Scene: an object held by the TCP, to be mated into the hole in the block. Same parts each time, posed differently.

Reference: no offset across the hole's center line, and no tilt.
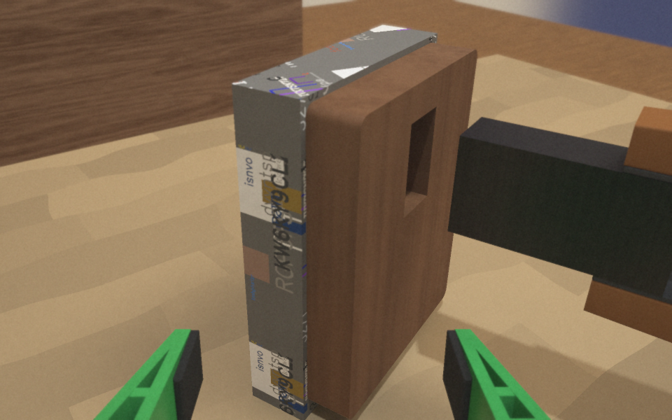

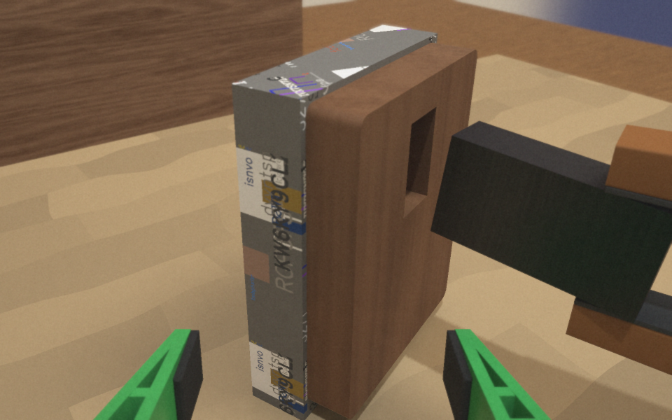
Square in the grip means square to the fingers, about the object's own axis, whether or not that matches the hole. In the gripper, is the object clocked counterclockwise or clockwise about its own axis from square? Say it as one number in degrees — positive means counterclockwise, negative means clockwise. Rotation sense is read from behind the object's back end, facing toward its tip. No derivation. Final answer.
-3
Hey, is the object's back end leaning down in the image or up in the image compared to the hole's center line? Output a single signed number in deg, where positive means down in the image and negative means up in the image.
+7
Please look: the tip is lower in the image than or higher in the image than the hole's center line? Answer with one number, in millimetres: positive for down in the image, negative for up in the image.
+1
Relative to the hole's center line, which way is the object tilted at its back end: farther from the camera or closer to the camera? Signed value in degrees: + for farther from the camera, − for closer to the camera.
-3
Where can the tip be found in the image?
(454, 176)
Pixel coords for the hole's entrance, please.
(419, 162)
